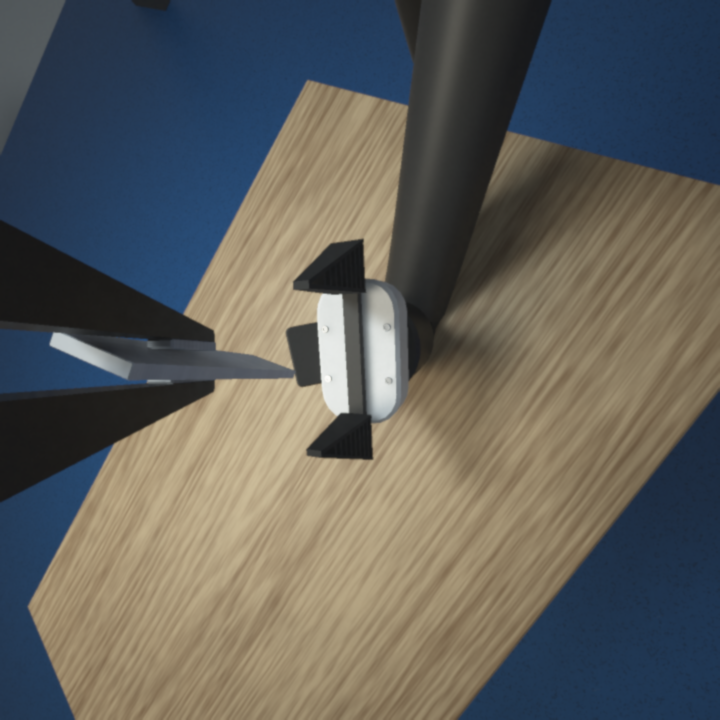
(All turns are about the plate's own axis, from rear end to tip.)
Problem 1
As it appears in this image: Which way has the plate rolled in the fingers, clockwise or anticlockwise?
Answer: Clockwise
